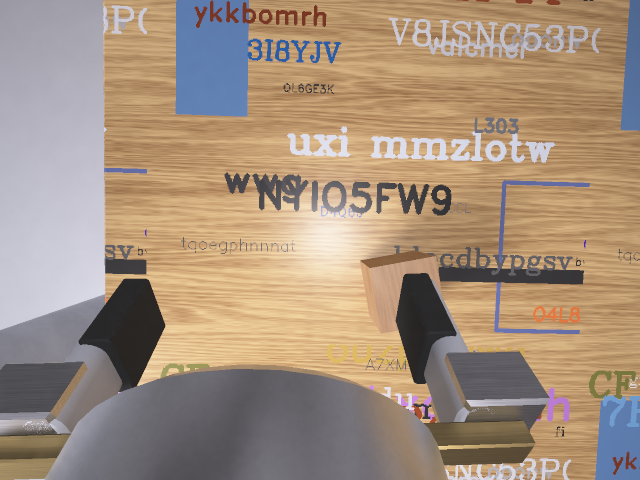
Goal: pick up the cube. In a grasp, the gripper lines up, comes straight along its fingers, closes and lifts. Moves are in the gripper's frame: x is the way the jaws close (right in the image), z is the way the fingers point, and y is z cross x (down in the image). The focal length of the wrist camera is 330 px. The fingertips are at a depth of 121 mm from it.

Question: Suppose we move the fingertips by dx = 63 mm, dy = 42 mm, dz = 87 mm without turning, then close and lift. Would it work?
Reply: Yes

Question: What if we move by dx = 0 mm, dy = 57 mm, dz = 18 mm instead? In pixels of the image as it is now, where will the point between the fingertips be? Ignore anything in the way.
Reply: (289, 359)

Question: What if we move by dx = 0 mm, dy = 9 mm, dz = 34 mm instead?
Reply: (286, 263)

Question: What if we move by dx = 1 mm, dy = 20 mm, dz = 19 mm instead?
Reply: (288, 304)

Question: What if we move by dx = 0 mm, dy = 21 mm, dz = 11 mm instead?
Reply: (284, 320)

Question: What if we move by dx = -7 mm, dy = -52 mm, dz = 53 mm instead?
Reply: (263, 120)

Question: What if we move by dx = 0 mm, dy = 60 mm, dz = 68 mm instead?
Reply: (293, 296)

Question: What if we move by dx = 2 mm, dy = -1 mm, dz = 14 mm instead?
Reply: (287, 274)

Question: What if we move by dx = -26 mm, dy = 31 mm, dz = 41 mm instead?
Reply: (239, 290)
